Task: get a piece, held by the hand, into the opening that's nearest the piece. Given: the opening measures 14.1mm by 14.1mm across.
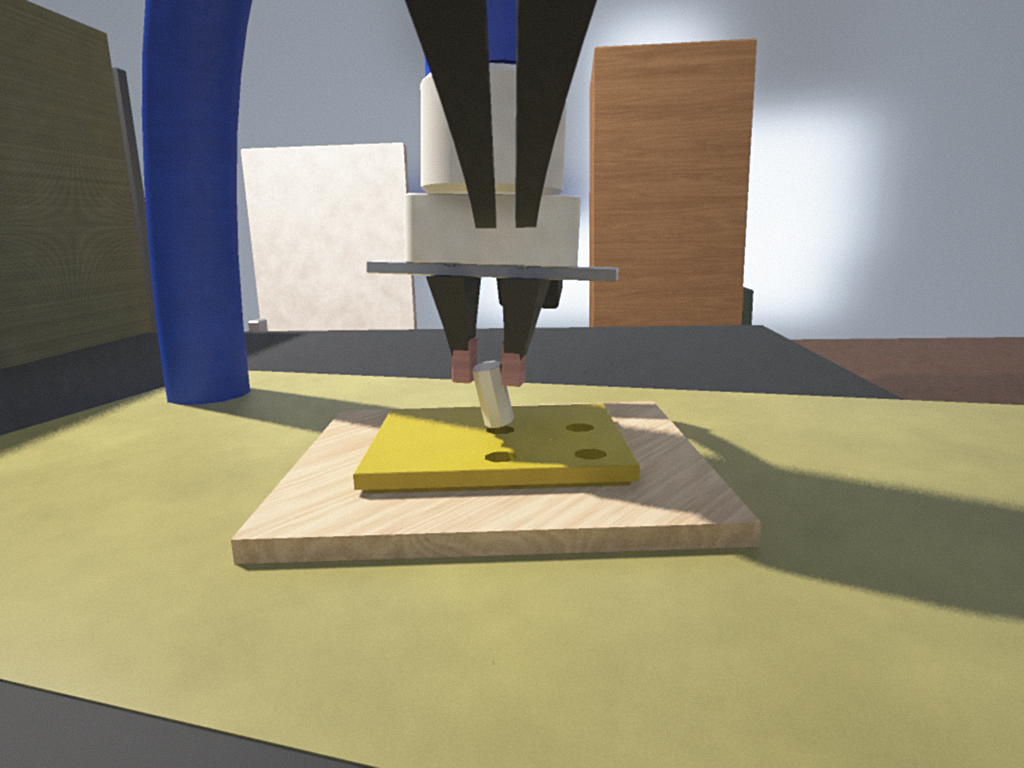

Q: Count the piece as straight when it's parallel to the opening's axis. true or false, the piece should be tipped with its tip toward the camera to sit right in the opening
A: true
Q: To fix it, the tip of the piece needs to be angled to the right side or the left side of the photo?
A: It needs to be angled to the left side.
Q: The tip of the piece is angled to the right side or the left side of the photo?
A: It is angled to the right side.
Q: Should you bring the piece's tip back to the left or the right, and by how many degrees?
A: The left, 10°
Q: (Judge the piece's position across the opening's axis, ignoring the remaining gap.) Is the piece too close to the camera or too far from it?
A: Too close
